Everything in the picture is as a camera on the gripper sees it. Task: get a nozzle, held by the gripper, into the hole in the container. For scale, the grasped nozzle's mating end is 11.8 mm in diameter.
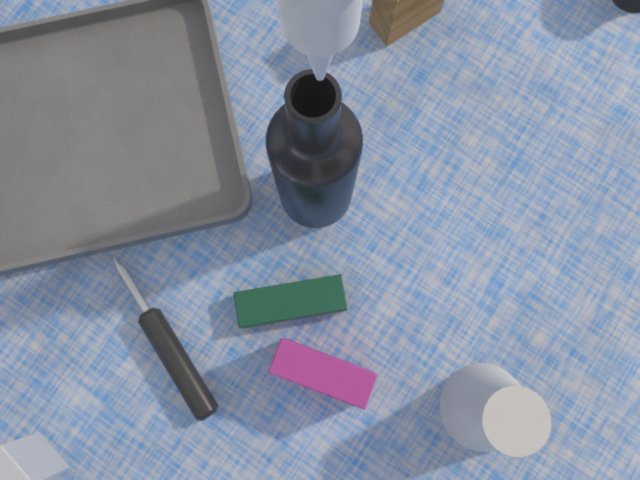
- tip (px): [319, 76]
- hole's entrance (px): [313, 95]
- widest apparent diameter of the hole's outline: 46 px
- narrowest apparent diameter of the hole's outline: 44 px
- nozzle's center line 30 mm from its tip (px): [319, 21]
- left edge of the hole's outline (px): [289, 95]
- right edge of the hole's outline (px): [336, 95]
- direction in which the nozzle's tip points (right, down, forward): [0.00, 0.16, 0.99]
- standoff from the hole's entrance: 8.2 mm
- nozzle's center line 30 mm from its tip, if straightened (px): [319, 21]
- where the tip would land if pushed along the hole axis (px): [319, 88]
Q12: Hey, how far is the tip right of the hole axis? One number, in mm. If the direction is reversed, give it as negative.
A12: +2.1
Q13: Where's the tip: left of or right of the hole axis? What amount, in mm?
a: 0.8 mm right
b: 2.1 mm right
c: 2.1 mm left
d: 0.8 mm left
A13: b
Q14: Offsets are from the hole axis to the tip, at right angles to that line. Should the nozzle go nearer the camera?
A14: Yes
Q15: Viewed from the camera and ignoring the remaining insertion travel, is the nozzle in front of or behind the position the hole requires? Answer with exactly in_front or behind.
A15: behind
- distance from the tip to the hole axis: 3.0 mm
